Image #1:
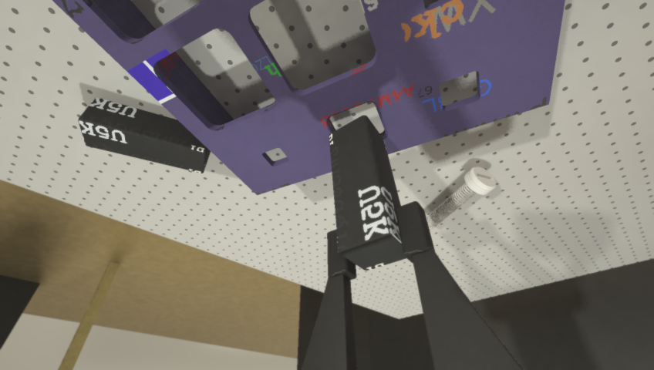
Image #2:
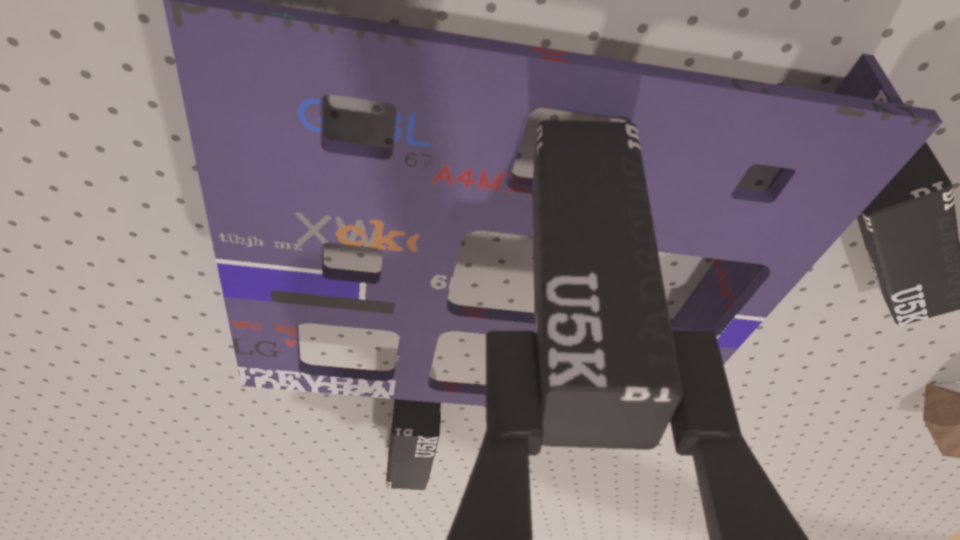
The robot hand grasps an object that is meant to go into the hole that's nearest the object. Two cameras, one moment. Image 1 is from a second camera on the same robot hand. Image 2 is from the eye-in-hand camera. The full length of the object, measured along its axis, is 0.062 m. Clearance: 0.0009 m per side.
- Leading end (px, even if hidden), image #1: (356, 137)
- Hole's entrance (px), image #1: (357, 128)
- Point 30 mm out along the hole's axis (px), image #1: (363, 175)
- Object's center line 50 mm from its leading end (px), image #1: (371, 225)
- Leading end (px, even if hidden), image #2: (582, 157)
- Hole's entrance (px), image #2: (568, 157)
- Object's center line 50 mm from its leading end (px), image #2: (599, 357)
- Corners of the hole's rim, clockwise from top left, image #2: (531, 110), (634, 125), (601, 198), (508, 187)
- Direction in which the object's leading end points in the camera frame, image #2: [0.04, -0.78, 0.63]
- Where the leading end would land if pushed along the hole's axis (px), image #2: (580, 148)
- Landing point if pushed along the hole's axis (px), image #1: (356, 133)
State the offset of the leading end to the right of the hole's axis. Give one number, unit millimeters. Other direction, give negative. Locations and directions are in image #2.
3
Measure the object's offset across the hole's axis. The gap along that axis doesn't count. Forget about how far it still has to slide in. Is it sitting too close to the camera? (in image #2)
Yes
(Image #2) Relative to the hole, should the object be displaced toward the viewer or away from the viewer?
Away from the viewer
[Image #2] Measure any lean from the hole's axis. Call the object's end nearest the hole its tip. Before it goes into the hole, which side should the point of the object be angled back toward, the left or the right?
It should be angled back toward the left.
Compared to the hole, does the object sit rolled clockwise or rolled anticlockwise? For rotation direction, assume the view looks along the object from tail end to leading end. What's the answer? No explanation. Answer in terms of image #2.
Anticlockwise
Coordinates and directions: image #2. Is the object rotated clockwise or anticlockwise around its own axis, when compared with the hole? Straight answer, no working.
Anticlockwise
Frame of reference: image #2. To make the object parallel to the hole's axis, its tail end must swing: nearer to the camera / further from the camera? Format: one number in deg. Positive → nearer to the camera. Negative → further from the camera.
-1
